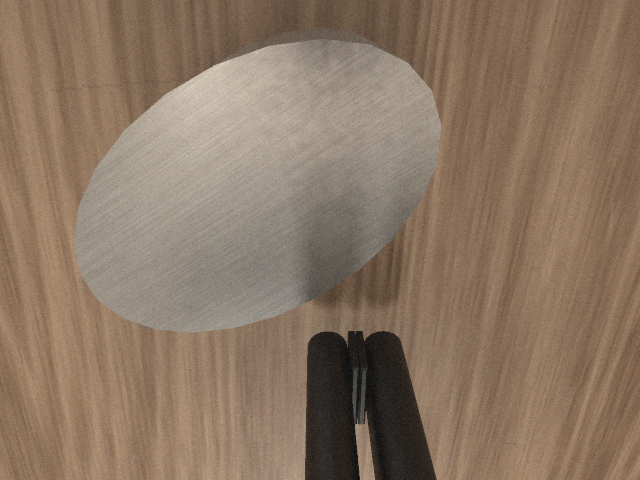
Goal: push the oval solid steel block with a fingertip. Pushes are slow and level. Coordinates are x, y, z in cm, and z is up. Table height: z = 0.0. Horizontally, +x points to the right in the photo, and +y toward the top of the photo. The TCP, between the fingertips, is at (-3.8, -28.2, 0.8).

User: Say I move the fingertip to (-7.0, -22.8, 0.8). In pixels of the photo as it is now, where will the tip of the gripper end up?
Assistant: (209, 149)

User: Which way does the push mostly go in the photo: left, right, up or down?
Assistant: up

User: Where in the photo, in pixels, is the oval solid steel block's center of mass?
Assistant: (260, 171)

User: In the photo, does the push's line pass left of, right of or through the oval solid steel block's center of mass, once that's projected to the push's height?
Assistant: Left of it

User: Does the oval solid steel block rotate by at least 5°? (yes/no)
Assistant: yes

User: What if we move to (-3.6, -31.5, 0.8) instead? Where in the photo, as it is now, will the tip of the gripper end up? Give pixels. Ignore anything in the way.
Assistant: (357, 451)
